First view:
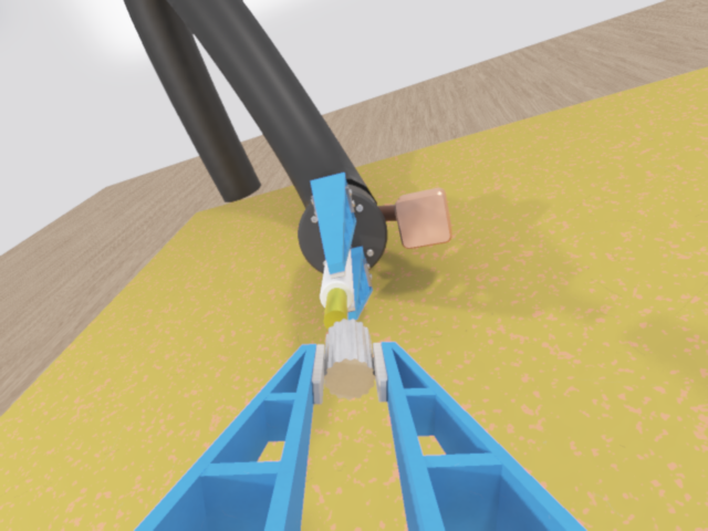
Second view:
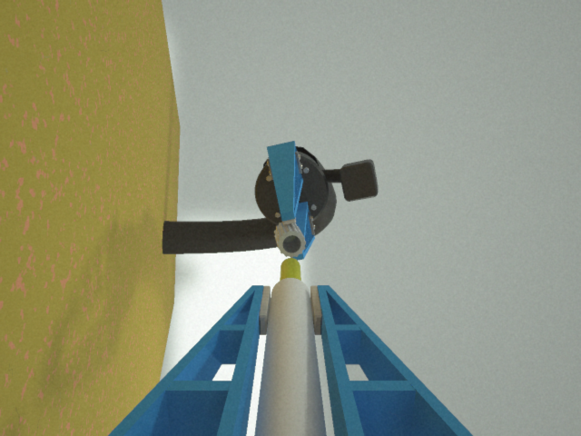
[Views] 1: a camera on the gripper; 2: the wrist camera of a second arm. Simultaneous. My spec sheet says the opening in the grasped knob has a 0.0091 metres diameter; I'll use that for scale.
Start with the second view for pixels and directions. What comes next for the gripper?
Tilt the grasped knob's rear end 8° to the right, pivoting on its leading end. Shift the grasped knob 0.001 m to the left and 0.005 m further from the camera. Then push it straight on.

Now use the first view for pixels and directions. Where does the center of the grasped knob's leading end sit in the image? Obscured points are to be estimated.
(348, 337)

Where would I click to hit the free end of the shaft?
(335, 321)

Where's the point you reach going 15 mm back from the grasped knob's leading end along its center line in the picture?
(349, 367)

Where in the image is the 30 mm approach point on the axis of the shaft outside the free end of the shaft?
(333, 363)

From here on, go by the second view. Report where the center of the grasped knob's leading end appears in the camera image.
(291, 244)

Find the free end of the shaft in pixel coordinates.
(290, 267)

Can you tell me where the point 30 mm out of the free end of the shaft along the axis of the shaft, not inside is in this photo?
(290, 244)

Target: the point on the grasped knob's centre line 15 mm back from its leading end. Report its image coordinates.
(288, 235)

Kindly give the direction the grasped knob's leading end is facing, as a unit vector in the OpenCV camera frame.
[0.13, 0.24, -0.96]

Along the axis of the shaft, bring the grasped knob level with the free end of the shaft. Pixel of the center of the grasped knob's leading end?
(292, 257)

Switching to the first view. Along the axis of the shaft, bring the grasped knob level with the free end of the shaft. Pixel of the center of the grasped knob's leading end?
(347, 316)
